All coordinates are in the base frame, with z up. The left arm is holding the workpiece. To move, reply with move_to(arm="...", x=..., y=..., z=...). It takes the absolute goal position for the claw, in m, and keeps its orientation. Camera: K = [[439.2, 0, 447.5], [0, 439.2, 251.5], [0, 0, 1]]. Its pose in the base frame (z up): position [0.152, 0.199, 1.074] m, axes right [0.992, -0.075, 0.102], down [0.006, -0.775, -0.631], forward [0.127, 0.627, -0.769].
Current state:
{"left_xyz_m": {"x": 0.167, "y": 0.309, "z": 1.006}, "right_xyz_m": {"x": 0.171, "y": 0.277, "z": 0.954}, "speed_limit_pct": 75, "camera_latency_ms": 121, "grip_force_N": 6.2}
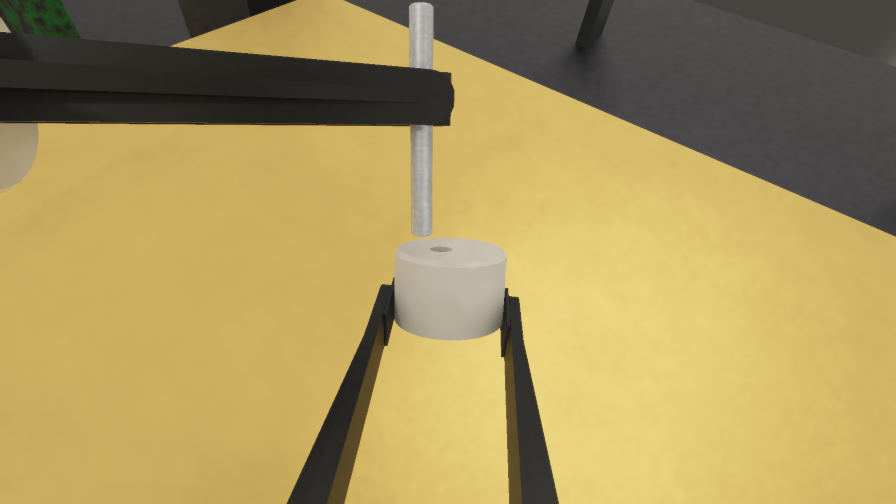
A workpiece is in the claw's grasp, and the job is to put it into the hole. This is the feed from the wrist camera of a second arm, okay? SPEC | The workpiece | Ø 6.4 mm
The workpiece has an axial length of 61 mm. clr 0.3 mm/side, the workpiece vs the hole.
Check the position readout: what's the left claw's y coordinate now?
0.309
